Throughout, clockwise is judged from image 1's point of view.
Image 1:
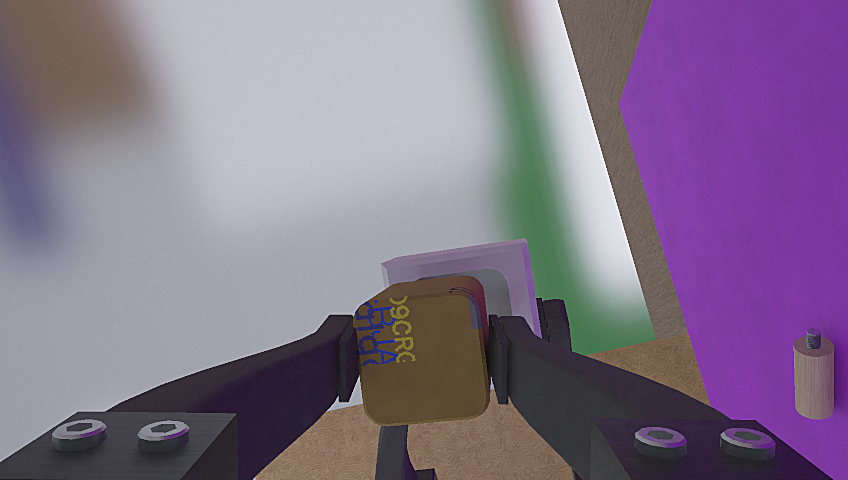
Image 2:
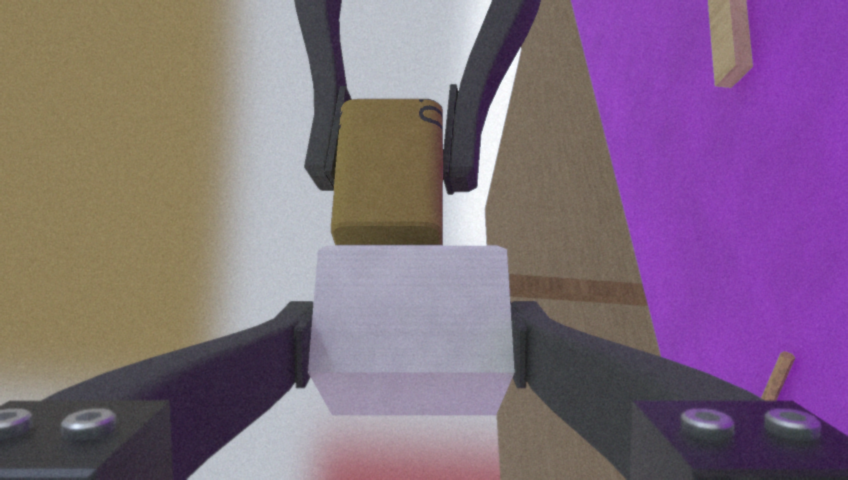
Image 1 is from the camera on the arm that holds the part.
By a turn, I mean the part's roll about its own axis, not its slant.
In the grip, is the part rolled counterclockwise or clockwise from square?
Counterclockwise
